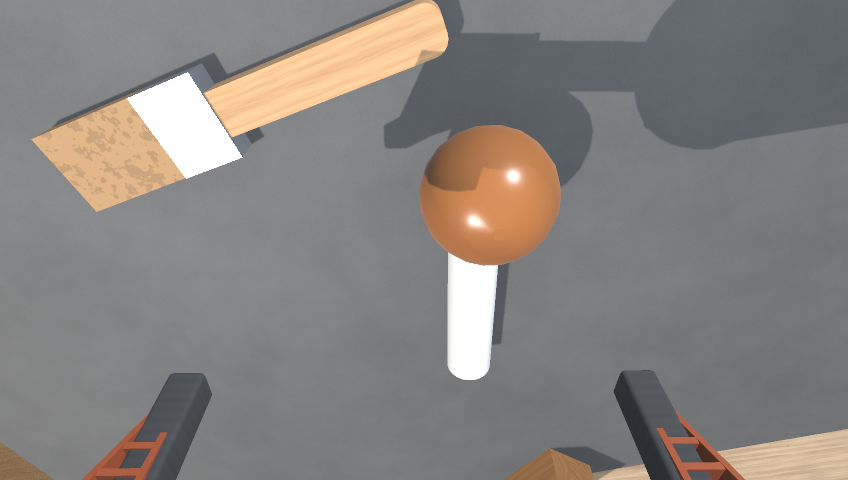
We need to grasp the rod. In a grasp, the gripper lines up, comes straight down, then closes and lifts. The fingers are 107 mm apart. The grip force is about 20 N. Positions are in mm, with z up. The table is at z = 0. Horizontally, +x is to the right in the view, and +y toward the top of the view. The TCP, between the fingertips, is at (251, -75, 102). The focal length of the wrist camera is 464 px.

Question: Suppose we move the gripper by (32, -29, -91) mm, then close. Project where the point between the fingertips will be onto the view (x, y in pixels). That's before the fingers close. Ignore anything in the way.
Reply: (484, 260)

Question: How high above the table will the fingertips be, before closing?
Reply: 11 mm

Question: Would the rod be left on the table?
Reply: No
